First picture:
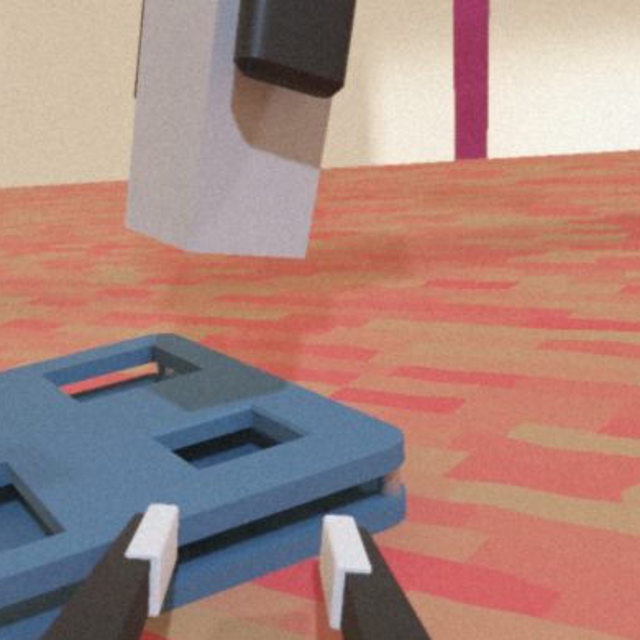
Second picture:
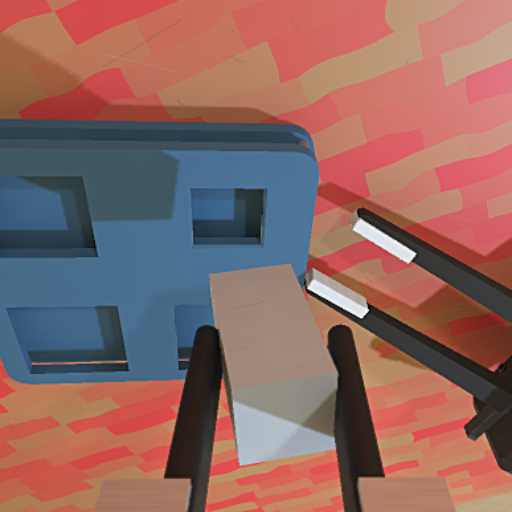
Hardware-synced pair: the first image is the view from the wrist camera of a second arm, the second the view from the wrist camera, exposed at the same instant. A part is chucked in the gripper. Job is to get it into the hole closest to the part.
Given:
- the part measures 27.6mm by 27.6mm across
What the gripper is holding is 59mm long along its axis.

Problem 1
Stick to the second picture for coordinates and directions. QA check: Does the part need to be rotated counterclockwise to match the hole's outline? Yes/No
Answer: No

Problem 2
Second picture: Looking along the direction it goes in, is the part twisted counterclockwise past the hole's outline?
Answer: Yes.

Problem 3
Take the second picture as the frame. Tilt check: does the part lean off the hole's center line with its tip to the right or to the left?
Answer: left

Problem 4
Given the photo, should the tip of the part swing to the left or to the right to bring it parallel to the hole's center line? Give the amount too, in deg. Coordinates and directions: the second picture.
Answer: 6 deg right

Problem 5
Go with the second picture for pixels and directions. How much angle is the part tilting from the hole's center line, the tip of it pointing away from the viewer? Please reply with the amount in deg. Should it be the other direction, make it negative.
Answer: 14

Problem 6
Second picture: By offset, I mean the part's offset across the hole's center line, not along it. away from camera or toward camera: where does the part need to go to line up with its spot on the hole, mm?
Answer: toward camera, 1.3 mm

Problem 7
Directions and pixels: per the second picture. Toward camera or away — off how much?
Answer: 1.3 mm away from the camera.
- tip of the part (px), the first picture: [213, 242]
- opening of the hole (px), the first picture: [227, 434]
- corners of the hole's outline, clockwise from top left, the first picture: [151, 434], [250, 405], [308, 433], [200, 467]
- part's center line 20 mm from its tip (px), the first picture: [226, 138]
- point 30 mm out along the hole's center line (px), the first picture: [210, 308]
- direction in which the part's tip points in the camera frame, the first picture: [-0.13, 0.90, 0.41]
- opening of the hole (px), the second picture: [227, 219]
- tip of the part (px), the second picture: [252, 303]
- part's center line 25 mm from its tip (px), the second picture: [264, 345]
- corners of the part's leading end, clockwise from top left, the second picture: [208, 274], [290, 263], [292, 330], [216, 341]
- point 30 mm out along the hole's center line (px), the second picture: [230, 272]
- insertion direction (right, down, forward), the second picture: [-0.09, -0.74, 0.67]
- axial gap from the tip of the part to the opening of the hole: 44.9 mm
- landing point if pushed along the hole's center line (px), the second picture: [245, 221]
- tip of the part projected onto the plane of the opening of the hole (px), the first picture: [238, 443]
